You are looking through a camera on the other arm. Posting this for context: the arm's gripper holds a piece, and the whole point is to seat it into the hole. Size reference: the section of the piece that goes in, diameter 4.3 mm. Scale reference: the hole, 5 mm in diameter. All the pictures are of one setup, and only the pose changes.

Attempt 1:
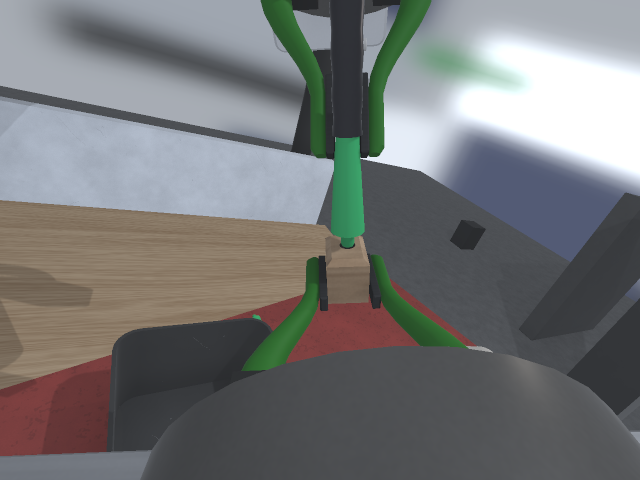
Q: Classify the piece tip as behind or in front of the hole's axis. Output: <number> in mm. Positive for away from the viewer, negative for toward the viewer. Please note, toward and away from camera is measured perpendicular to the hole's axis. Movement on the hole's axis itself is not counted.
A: 0
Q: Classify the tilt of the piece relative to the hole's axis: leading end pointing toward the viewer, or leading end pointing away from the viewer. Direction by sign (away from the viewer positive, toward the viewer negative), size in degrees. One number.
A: 0
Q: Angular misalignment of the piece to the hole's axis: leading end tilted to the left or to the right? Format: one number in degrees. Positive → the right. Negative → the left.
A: 0
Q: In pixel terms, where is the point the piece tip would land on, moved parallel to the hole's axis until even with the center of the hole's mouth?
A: (347, 245)

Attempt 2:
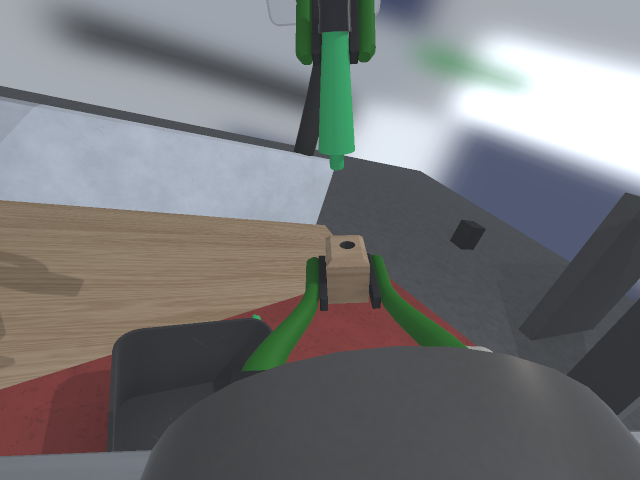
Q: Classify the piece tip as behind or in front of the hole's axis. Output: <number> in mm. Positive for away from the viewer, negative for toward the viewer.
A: 4
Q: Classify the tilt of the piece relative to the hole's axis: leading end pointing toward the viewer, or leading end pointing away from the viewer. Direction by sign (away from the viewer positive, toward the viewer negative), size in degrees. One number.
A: 0
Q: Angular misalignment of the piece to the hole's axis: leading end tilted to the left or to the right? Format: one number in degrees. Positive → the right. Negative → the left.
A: 0
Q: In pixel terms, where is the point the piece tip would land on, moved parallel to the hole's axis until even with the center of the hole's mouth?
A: (337, 239)

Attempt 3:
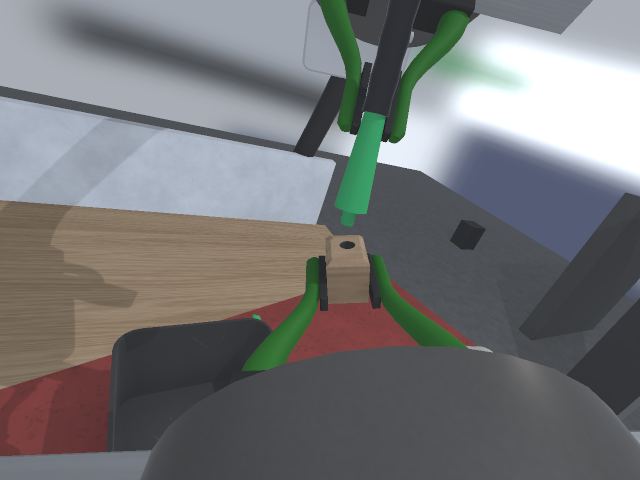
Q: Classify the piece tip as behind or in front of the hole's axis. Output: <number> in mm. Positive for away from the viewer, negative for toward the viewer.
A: 4
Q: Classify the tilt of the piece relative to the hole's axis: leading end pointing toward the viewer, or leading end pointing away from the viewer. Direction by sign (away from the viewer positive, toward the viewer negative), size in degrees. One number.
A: -11
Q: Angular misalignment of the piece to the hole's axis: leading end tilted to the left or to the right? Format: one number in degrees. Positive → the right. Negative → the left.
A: -14
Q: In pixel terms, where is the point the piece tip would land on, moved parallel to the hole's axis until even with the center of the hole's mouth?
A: (346, 238)

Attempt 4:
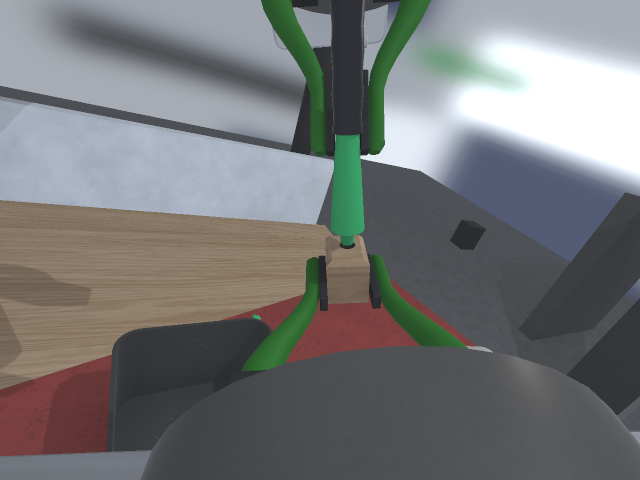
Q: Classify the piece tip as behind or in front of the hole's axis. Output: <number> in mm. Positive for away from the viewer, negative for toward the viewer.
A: 0
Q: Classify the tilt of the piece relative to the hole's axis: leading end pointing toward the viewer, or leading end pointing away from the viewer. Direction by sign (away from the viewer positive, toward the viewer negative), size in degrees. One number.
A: 0
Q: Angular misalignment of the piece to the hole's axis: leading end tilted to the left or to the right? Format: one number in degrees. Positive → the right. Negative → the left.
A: 0
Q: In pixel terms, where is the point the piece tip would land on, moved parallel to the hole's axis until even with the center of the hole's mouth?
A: (347, 244)

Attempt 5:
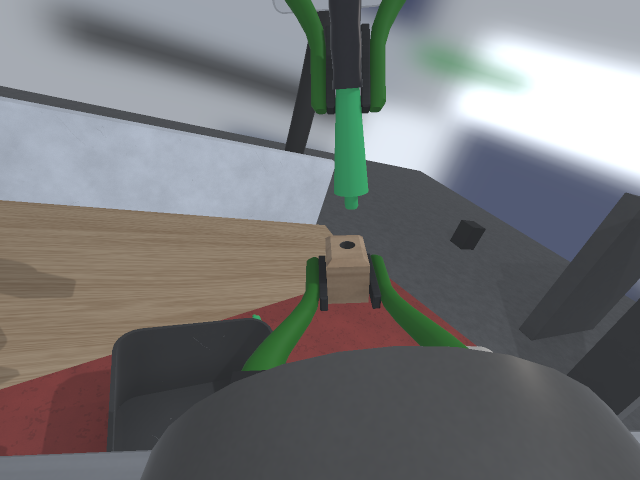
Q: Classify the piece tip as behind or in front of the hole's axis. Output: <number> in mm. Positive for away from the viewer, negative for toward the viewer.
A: 4
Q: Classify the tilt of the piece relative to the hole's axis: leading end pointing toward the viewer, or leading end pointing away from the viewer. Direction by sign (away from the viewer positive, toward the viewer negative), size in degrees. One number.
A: -3
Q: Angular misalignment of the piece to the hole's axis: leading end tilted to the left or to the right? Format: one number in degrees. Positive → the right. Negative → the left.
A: 2
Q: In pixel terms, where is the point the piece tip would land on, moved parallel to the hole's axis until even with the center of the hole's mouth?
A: (351, 238)

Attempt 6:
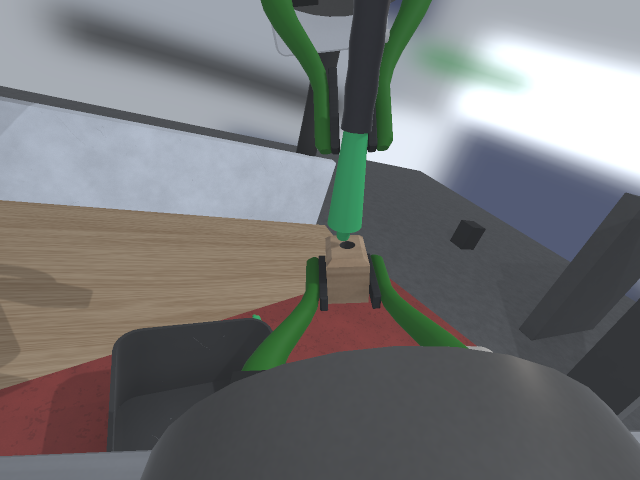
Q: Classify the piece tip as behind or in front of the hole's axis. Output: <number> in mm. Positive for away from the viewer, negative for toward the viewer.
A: 0
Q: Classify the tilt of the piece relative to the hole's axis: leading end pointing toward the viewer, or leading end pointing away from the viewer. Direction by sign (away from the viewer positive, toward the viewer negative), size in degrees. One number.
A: 5
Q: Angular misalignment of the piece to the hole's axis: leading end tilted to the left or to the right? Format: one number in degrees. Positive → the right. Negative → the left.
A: -6
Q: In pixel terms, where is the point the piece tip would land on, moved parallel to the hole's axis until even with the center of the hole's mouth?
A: (342, 244)

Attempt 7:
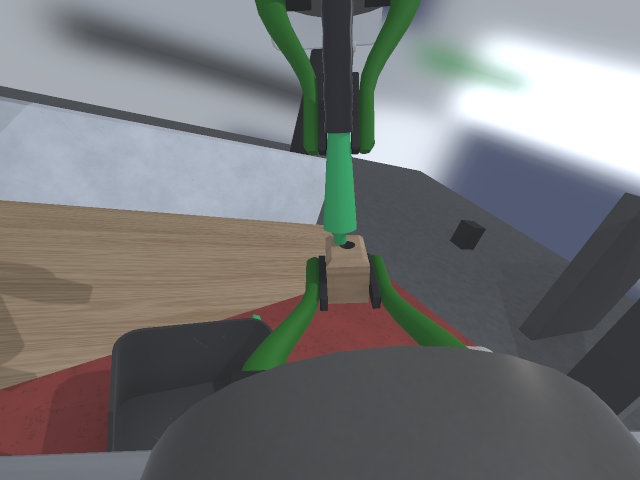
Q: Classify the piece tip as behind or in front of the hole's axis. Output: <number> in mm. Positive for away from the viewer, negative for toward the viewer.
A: 1
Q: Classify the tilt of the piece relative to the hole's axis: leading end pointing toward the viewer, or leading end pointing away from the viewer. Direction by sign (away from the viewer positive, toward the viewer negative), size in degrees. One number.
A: -6
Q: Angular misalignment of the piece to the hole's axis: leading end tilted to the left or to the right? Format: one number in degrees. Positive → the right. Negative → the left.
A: 0
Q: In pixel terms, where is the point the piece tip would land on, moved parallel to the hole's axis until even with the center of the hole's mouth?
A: (340, 243)
